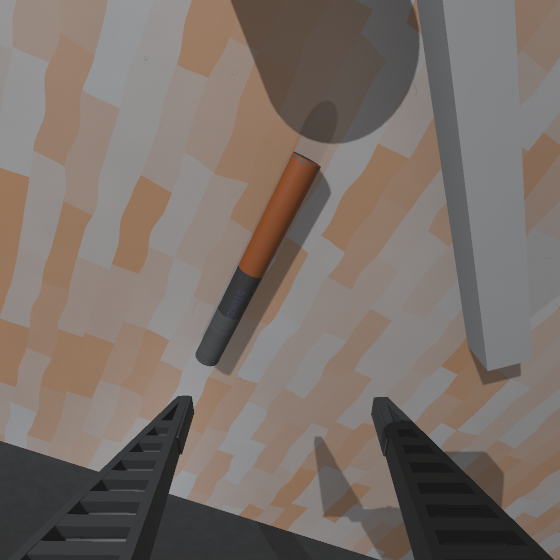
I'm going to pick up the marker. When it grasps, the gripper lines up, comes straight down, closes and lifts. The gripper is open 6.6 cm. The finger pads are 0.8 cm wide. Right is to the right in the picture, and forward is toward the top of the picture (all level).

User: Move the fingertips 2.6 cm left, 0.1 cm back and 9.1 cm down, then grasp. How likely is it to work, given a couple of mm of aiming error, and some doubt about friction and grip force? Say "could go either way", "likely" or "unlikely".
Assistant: likely

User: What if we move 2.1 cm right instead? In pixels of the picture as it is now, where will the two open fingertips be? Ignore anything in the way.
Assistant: (250, 404) and (430, 405)

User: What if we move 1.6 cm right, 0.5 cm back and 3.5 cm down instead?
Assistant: (245, 355) and (387, 355)

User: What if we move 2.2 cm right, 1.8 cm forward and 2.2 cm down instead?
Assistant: (256, 329) and (420, 330)

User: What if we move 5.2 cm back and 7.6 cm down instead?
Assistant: (230, 373) and (334, 373)

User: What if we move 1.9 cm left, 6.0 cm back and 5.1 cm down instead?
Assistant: (192, 413) and (306, 414)

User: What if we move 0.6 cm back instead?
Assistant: (194, 415) and (370, 416)

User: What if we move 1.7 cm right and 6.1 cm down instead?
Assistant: (252, 316) and (377, 317)
